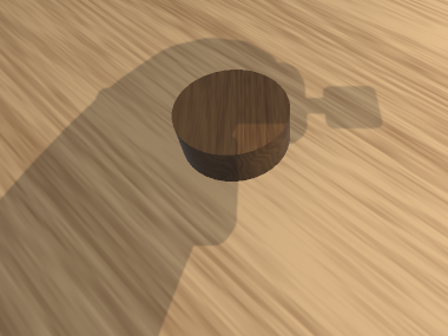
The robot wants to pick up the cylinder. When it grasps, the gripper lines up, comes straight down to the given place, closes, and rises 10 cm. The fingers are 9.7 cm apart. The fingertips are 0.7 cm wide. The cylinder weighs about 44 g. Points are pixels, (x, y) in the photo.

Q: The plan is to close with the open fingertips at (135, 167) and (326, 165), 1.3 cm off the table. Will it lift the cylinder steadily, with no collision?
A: No
